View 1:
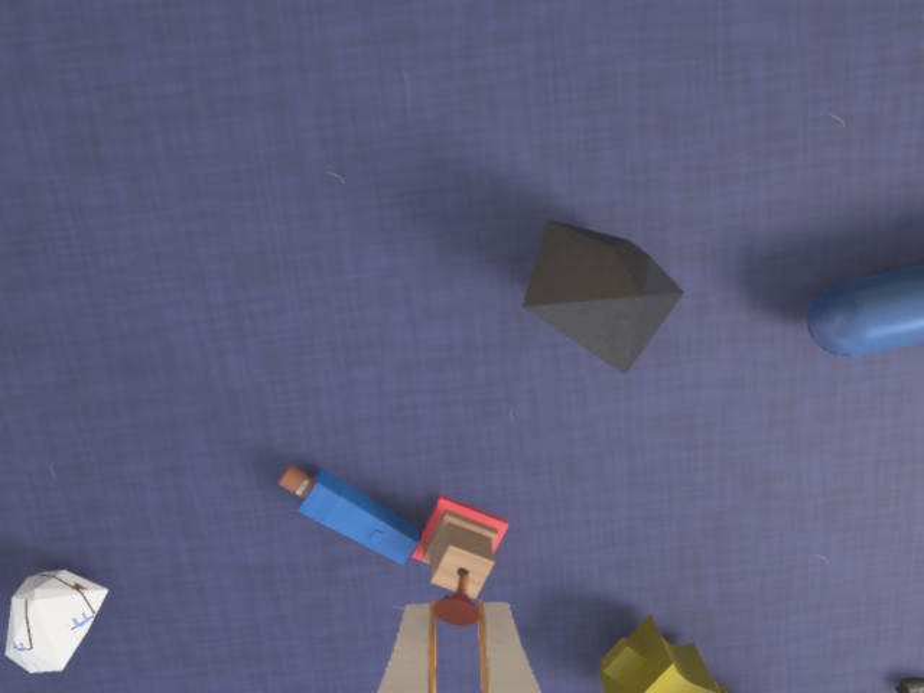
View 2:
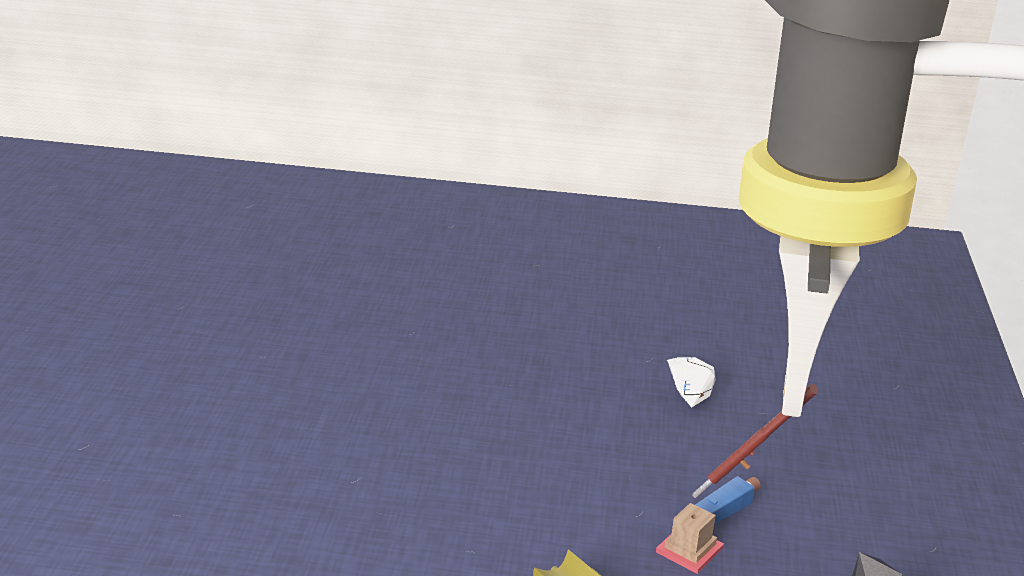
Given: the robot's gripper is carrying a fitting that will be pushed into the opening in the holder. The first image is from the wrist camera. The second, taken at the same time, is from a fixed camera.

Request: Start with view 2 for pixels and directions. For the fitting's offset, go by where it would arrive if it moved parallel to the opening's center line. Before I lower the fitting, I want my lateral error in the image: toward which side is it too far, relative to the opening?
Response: The left.

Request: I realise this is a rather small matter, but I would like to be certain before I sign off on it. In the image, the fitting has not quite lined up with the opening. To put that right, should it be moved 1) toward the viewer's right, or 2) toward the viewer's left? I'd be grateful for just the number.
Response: 1

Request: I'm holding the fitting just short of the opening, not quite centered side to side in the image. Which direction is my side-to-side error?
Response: Leftward.

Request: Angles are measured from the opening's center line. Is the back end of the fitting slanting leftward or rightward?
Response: It slants rightward.

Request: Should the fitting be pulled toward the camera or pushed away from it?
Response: pulled
